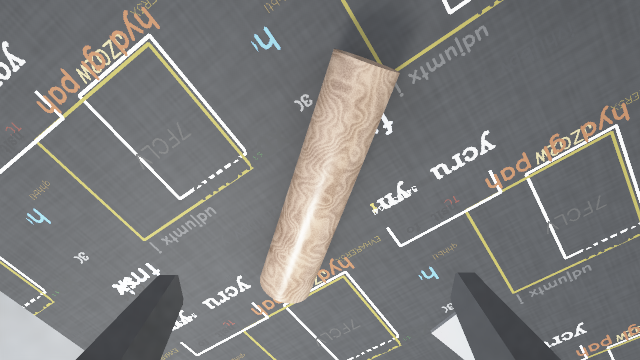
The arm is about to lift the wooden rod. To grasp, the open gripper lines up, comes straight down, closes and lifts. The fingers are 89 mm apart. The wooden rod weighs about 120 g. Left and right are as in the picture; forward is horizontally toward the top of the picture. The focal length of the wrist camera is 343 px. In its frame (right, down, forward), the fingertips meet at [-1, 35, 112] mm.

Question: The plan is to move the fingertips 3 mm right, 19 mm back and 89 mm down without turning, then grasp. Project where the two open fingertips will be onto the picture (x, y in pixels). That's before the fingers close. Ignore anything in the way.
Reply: [246, 204] and [397, 203]

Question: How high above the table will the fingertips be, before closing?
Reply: 43 mm

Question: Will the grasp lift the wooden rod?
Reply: No

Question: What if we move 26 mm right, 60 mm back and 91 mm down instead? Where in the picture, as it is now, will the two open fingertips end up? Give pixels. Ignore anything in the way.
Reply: [288, 259] and [426, 258]

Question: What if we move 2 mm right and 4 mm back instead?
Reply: [189, 295] and [457, 293]

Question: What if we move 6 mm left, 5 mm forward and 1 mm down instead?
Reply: [161, 275] and [437, 273]

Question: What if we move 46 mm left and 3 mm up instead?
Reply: [31, 294] and [311, 292]

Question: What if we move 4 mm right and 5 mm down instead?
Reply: [198, 275] and [459, 274]

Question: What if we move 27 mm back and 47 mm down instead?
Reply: [225, 262] and [408, 261]

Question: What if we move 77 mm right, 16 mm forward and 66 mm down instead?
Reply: [384, 162] and [566, 162]
